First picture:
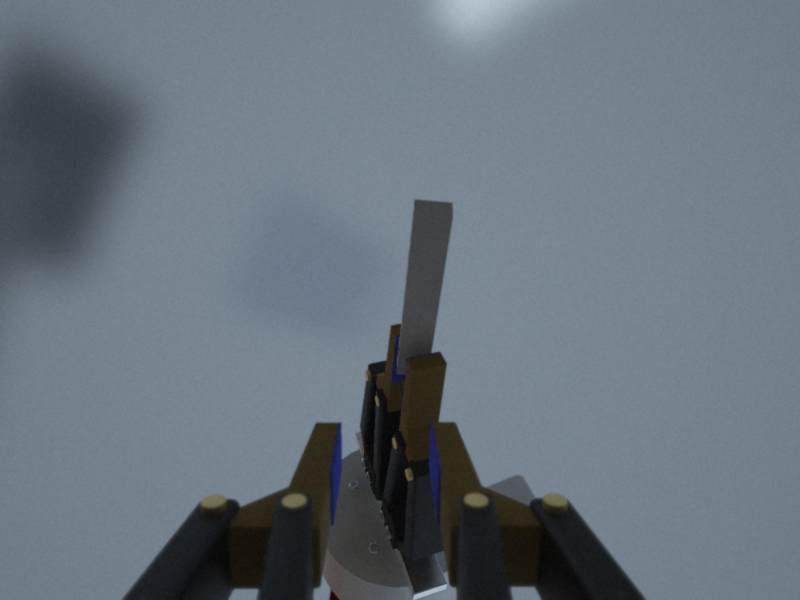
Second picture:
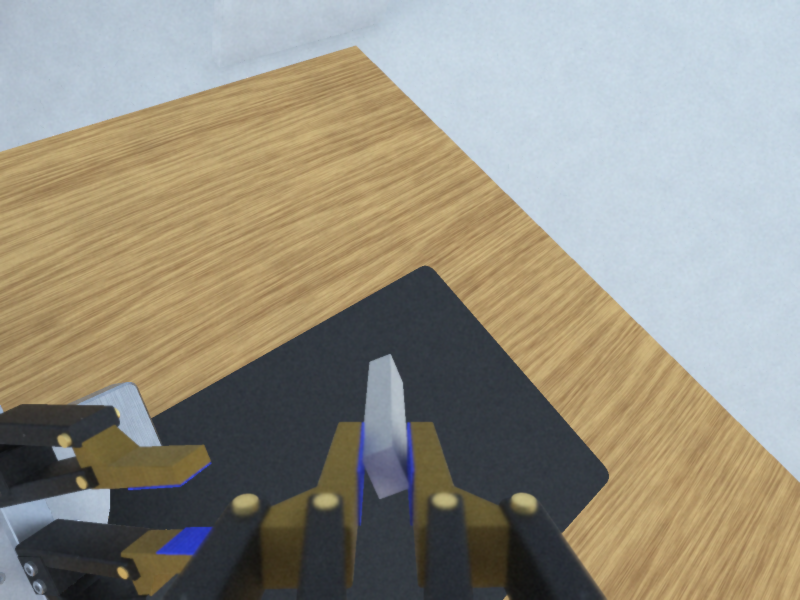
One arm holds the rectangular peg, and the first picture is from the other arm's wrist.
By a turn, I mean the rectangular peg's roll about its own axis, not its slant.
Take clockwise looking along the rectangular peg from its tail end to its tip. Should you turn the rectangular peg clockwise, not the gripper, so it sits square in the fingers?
Yes

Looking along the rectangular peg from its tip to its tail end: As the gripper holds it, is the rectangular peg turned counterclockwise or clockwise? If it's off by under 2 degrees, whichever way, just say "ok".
Clockwise

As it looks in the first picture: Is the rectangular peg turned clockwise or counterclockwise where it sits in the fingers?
Clockwise

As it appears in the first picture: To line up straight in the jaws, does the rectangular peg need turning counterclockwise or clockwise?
Counterclockwise
